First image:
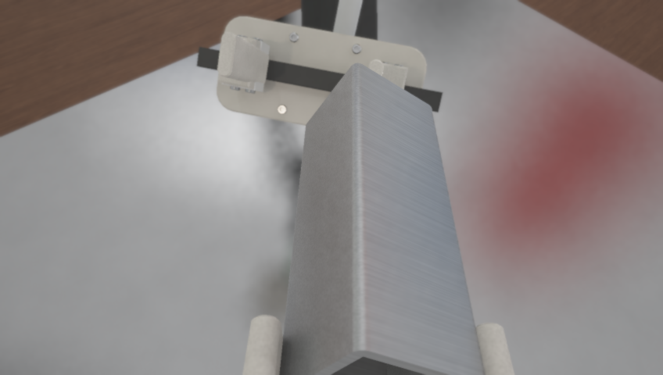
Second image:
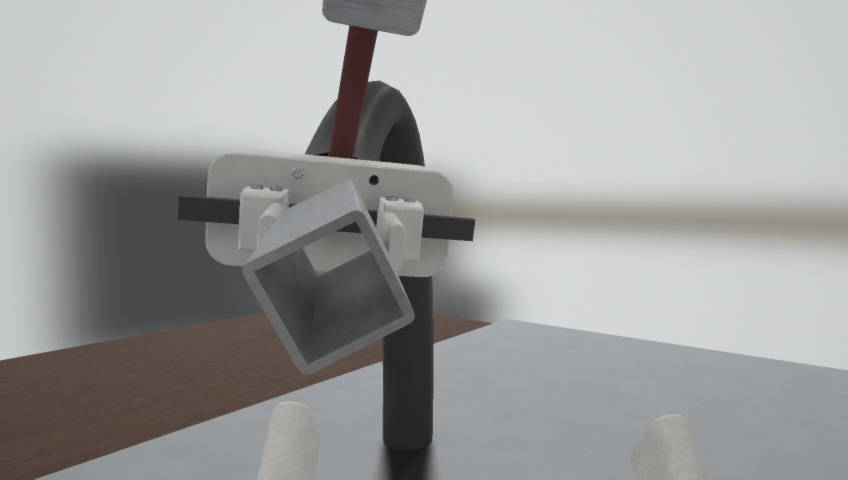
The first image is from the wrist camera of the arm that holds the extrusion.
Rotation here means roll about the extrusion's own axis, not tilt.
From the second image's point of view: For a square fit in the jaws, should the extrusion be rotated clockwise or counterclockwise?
clockwise
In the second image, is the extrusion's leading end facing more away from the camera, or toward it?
toward
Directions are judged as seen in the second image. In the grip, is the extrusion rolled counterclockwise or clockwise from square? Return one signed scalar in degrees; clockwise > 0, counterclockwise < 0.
-31
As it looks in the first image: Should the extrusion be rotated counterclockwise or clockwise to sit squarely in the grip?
counterclockwise
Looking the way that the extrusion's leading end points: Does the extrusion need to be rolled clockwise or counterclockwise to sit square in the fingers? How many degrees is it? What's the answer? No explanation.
counterclockwise, 31°
